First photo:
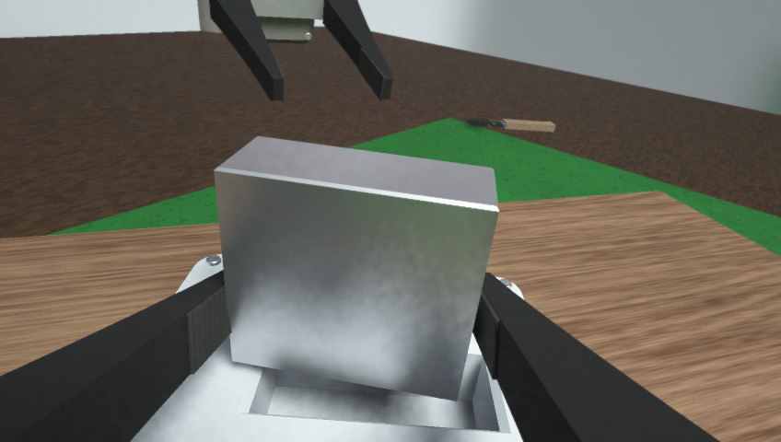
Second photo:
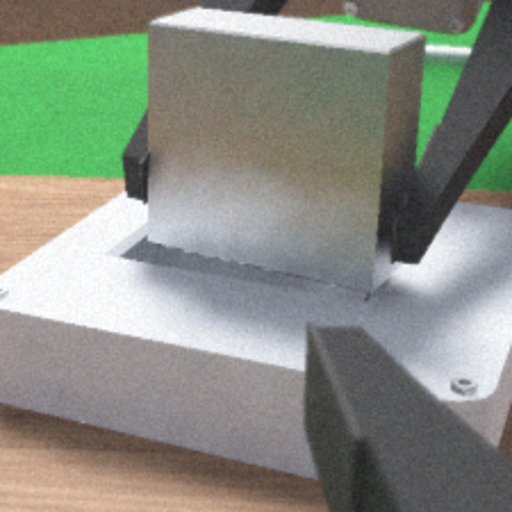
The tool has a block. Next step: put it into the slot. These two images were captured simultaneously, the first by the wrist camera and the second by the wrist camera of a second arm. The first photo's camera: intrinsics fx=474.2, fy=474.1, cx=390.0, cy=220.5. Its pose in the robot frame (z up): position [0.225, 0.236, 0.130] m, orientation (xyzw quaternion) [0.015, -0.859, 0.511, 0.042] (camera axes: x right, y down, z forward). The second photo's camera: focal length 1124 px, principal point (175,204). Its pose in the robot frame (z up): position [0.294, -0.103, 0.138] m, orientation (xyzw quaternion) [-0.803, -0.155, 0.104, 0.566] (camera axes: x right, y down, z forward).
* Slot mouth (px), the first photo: (377,375)
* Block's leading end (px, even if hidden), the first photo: (351,352)
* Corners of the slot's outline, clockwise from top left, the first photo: (273,332), (484,349), (501,426), (247,407)
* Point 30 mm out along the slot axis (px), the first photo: (387,285)
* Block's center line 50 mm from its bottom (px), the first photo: (362,185)
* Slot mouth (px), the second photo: (250,255)
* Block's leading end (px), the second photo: (275,252)
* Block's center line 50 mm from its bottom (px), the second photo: (283,46)
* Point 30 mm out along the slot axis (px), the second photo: (254,138)
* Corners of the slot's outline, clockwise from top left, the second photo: (113,253), (157,219), (388,256), (360,297)
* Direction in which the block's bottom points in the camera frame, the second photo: [-0.01, 0.94, 0.34]
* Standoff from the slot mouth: 4 mm
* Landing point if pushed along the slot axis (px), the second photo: (274,266)
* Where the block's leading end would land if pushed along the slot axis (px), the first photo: (350,361)
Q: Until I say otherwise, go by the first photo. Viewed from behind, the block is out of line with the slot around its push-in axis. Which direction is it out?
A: Clockwise
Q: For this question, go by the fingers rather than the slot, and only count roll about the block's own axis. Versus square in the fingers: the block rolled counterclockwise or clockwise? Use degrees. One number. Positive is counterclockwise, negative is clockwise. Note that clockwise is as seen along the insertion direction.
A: -7.5
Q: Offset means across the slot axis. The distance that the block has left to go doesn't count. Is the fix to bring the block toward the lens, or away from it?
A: Toward the lens, 4 mm.
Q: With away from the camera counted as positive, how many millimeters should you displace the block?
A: -4 mm
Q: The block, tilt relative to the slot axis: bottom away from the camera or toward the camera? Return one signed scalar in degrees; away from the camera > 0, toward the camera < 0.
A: 0.0
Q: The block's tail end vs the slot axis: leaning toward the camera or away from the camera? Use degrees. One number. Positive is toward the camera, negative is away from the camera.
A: 0.0
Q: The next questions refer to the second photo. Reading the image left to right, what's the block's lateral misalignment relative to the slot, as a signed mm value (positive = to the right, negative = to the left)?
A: +6 mm
